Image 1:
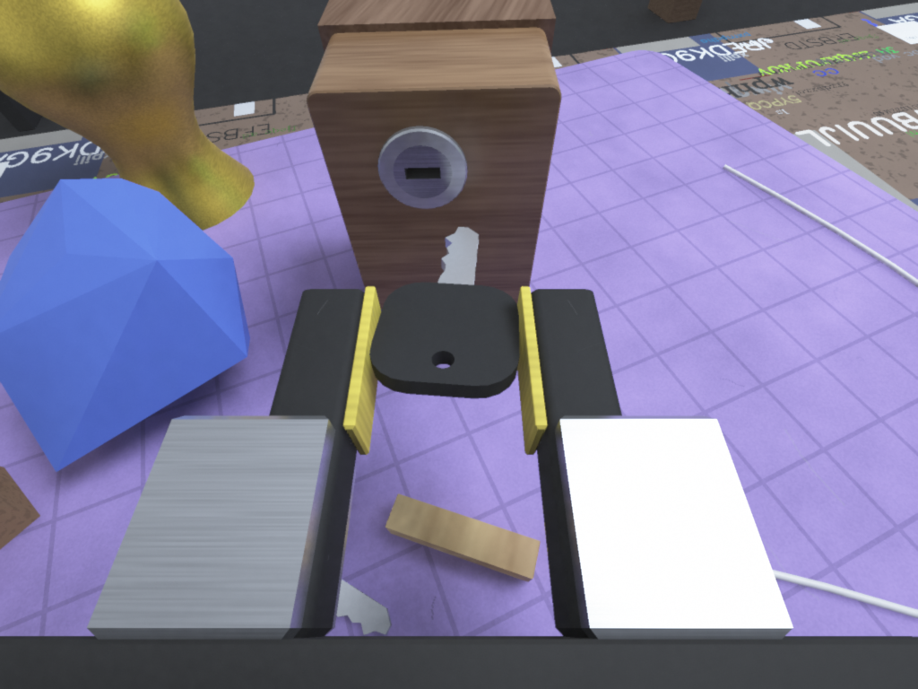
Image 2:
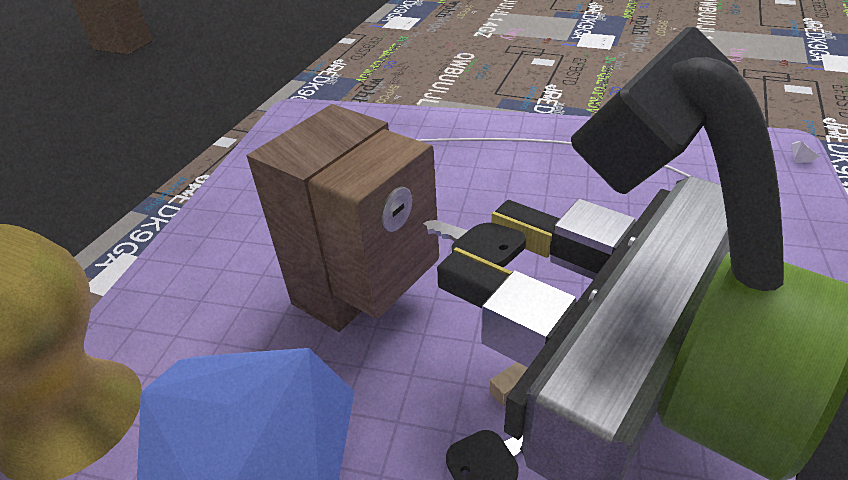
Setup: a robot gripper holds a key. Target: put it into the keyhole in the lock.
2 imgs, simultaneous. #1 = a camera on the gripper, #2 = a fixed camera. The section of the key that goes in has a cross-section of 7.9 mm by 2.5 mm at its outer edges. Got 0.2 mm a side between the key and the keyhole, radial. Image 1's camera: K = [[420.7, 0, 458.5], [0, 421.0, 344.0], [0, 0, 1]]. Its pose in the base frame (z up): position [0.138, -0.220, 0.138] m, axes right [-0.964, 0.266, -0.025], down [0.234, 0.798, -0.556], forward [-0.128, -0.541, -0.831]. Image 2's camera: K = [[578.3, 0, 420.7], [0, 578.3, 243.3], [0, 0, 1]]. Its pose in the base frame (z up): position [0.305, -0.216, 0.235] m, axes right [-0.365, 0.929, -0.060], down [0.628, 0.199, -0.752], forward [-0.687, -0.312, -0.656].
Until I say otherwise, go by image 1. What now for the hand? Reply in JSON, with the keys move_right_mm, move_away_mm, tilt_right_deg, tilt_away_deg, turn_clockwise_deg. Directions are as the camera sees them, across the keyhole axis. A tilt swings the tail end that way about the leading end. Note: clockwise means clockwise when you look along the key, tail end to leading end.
{"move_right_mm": -10.2, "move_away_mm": -10.8, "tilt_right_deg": 5, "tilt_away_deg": 10, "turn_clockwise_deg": -1}
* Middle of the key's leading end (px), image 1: (463, 231)
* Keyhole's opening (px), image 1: (422, 173)
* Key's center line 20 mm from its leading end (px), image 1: (455, 280)
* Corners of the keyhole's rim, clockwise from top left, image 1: (404, 167), (440, 167), (440, 178), (406, 179)
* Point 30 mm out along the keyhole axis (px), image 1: (415, 266)
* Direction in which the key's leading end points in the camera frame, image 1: [0.09, -0.72, 0.69]
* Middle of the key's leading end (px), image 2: (425, 224)
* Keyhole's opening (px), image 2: (398, 210)
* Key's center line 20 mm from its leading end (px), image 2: (458, 235)
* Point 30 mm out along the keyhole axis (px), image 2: (454, 233)
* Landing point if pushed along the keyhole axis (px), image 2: (412, 219)
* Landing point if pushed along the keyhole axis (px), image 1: (463, 212)
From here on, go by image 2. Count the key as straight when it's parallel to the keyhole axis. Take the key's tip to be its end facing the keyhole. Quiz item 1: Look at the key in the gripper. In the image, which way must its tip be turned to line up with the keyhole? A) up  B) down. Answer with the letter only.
A
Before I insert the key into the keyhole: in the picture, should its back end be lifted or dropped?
Dropped
